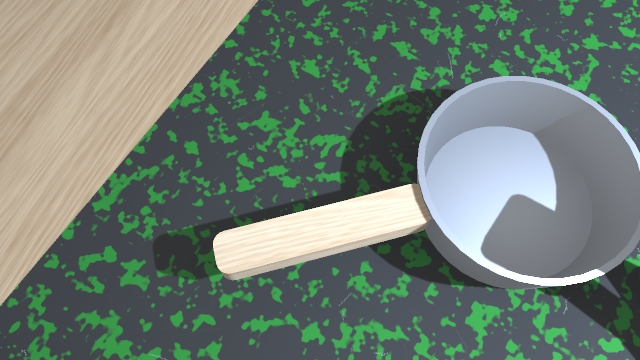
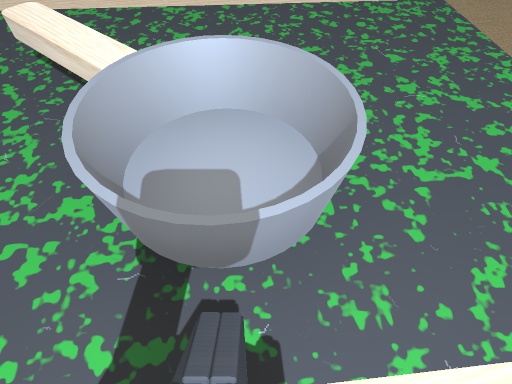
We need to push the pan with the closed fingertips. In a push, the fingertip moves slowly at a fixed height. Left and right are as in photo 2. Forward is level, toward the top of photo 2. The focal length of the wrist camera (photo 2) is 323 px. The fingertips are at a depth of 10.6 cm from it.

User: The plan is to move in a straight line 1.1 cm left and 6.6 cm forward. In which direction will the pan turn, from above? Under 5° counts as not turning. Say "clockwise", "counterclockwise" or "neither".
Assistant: neither

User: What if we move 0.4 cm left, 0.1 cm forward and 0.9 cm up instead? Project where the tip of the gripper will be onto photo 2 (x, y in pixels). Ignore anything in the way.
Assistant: (206, 321)
